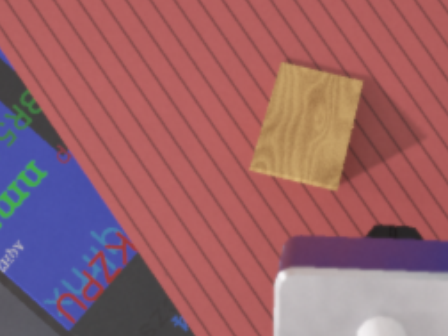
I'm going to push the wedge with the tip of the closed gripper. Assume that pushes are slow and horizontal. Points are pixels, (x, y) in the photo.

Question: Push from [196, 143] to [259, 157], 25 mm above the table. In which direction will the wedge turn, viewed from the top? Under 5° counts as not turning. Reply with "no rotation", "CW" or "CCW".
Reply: CCW
